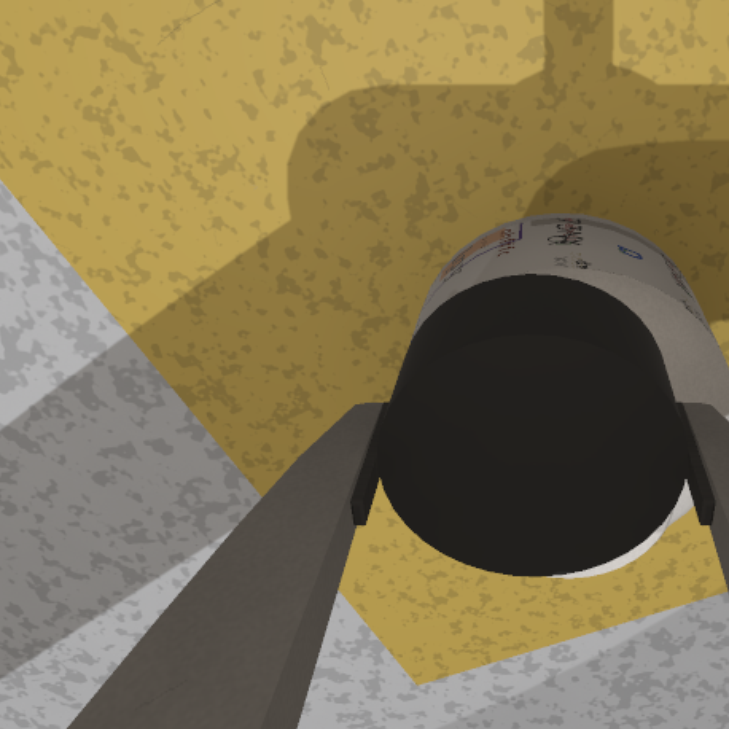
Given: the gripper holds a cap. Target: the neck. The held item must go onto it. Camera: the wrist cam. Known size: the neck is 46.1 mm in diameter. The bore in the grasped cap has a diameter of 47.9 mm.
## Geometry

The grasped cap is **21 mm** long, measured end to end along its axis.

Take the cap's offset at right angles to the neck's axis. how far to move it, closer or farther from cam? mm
farther, 30.6 mm
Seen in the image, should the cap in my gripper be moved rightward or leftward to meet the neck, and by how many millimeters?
Rightward, 6.6 mm
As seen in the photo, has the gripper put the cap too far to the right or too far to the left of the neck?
It has put it too far to the left.
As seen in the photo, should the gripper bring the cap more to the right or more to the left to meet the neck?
It should bring it more to the right.
